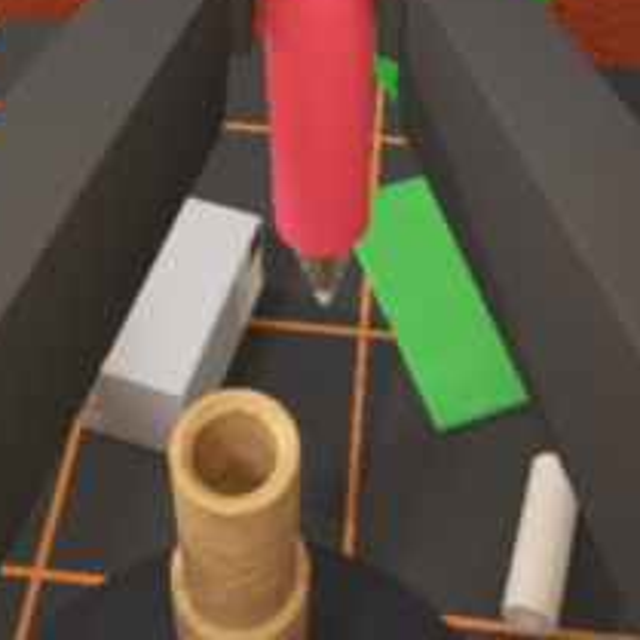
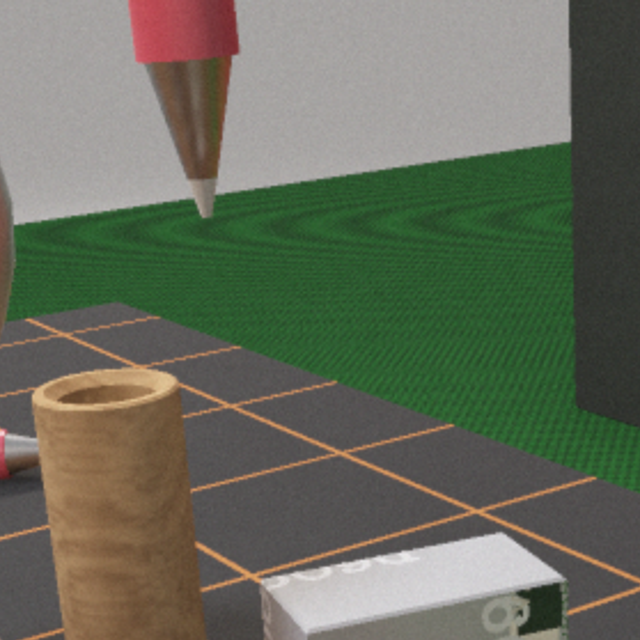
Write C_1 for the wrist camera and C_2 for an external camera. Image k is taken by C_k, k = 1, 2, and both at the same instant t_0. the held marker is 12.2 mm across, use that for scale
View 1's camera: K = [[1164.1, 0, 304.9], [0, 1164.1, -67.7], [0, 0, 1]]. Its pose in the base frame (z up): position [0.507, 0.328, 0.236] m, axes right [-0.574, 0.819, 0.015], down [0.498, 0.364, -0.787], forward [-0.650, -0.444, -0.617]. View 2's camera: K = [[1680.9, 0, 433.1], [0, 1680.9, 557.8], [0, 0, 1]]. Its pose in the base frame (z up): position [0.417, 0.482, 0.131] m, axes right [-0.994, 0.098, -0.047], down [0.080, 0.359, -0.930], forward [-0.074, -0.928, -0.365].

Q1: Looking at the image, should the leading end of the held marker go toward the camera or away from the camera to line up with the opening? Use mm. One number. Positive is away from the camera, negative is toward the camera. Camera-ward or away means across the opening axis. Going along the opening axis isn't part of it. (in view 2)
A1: 5.9

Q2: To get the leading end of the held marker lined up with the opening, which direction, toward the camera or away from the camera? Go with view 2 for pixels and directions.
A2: Away

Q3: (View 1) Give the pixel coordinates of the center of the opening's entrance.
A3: (234,447)

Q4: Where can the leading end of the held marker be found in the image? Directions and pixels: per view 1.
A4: (324,301)

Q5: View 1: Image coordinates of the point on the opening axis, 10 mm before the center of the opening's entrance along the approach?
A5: (233,409)

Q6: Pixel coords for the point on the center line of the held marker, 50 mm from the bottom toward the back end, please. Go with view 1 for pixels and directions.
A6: (319,37)

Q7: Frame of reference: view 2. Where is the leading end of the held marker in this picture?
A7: (206,216)

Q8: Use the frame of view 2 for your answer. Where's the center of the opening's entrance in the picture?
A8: (105,387)

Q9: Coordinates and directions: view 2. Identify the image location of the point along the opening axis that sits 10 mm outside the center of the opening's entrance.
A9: (96,309)

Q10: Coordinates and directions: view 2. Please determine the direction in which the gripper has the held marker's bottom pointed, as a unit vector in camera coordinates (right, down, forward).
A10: [0.07, 0.94, 0.34]

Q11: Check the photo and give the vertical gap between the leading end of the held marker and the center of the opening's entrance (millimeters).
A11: 21.4 mm

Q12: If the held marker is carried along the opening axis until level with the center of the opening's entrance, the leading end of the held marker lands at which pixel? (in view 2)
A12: (223,388)

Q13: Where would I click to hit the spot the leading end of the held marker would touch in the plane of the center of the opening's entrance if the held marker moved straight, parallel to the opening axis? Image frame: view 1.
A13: (321,386)
